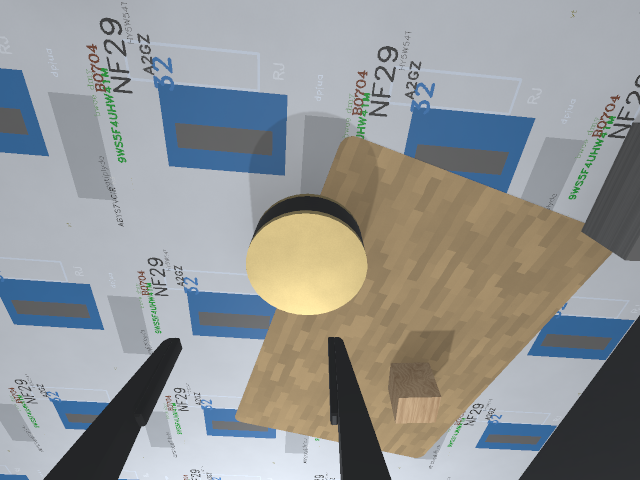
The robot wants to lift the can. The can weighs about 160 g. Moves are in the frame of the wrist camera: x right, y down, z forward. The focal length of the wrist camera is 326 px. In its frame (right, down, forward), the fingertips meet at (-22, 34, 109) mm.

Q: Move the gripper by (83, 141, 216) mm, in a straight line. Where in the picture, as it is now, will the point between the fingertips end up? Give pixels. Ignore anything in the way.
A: (381, 415)

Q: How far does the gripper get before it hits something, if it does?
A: About 244 mm

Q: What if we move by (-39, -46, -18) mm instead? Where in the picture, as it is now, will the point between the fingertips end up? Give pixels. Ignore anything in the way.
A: (103, 198)

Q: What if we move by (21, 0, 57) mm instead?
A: (317, 306)

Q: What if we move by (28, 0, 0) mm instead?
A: (337, 341)

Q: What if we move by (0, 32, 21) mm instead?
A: (265, 404)
